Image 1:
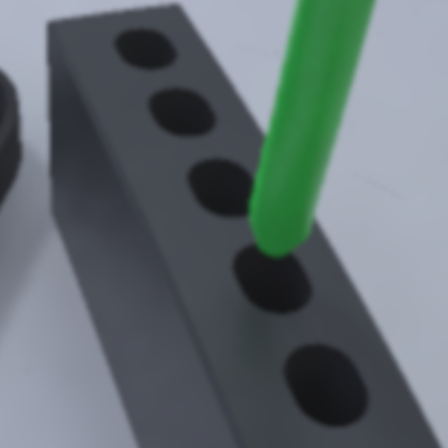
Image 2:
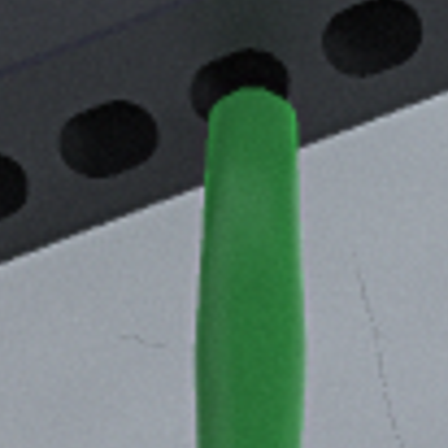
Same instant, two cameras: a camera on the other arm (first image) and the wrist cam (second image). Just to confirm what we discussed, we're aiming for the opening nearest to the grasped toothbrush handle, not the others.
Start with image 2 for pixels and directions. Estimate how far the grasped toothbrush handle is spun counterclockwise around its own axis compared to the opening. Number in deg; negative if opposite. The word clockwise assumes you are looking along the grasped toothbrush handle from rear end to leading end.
-24

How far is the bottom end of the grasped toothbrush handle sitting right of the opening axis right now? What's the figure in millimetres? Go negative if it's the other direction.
2

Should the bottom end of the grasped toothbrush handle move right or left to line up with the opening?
Left

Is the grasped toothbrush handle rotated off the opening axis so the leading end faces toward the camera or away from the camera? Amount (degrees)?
Toward, 1 degree

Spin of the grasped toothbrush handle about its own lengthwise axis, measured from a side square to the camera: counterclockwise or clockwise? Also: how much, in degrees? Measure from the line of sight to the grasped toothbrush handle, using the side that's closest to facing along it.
Clockwise, 1 degree

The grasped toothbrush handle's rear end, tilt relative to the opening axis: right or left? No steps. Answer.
Left

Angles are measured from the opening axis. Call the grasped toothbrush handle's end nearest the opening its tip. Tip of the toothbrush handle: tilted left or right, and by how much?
Right by 2°
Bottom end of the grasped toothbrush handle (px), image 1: (274, 237)
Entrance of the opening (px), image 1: (272, 277)
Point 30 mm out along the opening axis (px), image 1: (316, 96)
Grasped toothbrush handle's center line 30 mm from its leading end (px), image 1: (323, 48)
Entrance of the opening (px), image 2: (239, 88)
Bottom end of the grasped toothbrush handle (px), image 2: (253, 106)
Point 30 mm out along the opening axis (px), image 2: (244, 220)
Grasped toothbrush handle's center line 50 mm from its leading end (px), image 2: (250, 376)
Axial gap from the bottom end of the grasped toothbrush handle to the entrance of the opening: 6 mm
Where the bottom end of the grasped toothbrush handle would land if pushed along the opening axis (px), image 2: (252, 83)
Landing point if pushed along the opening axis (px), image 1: (267, 268)
